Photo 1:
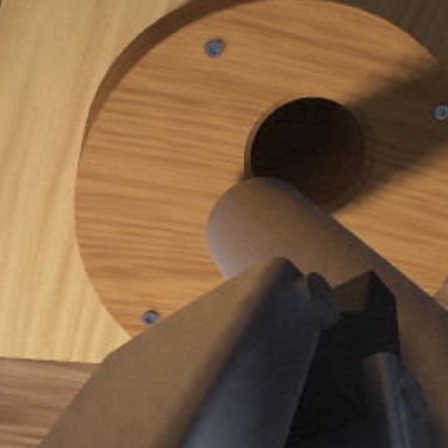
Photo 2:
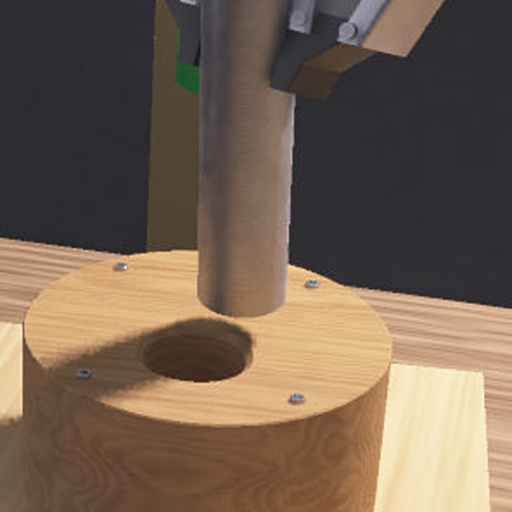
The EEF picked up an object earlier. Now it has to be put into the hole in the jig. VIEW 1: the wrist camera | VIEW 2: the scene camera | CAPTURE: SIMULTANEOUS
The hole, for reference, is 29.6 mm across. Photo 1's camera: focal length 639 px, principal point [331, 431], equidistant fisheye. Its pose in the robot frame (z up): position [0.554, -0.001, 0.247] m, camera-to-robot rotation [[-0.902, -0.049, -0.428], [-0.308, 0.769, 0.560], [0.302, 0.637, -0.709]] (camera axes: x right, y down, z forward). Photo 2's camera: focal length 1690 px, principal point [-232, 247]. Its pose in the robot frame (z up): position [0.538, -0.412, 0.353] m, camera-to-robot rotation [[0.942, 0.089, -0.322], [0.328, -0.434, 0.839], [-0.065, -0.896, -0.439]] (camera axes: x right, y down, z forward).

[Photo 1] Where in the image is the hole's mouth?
[311, 156]
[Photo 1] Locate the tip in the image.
[259, 229]
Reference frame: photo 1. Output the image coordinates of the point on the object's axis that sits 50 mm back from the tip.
[337, 318]
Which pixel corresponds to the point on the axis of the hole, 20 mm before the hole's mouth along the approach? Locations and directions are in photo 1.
[337, 181]
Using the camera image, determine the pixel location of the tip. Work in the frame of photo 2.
[241, 294]
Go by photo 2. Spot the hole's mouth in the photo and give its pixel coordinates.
[194, 353]
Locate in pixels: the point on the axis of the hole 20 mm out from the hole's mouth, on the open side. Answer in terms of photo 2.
[197, 292]
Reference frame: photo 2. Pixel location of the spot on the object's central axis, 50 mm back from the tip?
[245, 145]
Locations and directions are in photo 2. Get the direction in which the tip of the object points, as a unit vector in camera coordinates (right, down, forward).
[0.12, 0.85, 0.51]
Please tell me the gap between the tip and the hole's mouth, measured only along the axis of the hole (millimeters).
12 mm
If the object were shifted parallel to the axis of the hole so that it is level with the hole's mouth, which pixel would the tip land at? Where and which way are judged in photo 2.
[239, 329]
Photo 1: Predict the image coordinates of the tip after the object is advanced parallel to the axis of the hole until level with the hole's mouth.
[249, 212]
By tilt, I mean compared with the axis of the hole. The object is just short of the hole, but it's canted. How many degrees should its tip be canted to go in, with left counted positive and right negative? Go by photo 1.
-3.1°
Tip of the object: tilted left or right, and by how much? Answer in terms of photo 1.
Left by 3.1°
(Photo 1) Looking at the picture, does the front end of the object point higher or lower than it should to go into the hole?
lower
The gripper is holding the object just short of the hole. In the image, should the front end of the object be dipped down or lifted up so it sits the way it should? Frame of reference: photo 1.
up
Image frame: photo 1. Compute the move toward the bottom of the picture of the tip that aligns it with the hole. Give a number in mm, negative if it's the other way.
-13
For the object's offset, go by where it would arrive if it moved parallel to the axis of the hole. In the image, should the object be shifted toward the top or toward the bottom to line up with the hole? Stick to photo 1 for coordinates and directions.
Toward the top
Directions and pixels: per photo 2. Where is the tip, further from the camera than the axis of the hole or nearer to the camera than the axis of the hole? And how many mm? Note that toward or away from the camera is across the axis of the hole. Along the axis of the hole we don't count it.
further, 16 mm
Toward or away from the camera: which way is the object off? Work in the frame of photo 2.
Away from the camera
